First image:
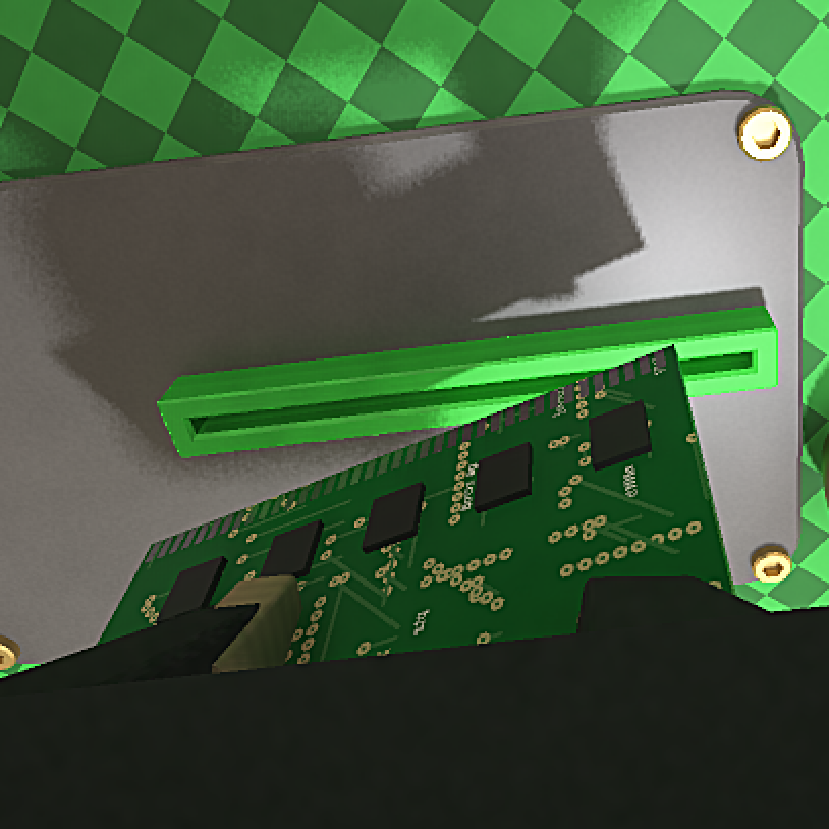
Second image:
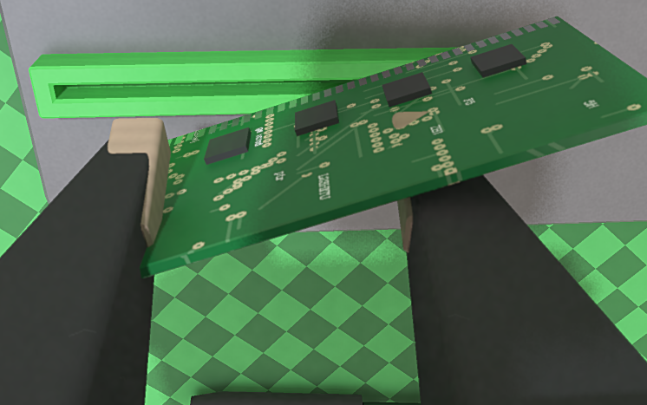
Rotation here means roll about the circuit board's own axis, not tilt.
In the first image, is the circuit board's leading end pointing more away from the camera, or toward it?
away
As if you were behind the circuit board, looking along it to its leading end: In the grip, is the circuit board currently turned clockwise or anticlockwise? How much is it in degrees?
17° anticlockwise
